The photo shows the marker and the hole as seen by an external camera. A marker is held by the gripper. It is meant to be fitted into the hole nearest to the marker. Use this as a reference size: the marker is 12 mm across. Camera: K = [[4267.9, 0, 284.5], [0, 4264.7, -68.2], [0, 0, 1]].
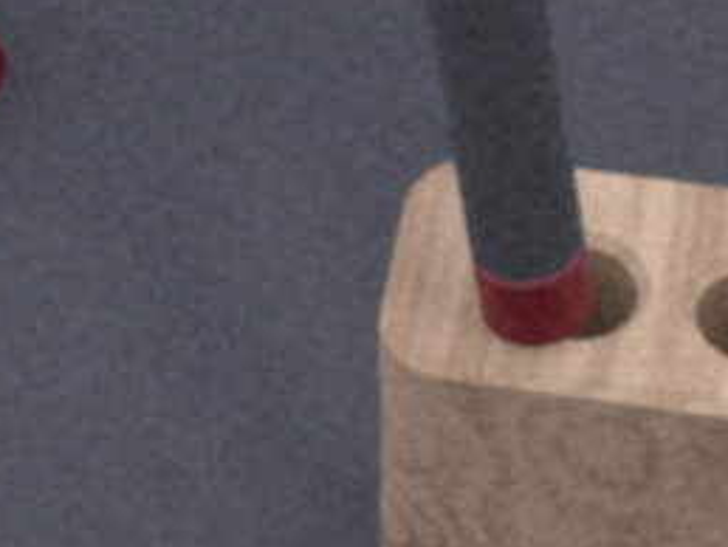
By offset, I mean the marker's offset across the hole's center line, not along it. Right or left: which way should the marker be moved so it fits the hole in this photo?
right

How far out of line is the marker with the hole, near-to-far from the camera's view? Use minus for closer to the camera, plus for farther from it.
-4.5 mm

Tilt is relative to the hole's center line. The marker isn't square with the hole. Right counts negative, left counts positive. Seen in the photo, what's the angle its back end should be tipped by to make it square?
-8°
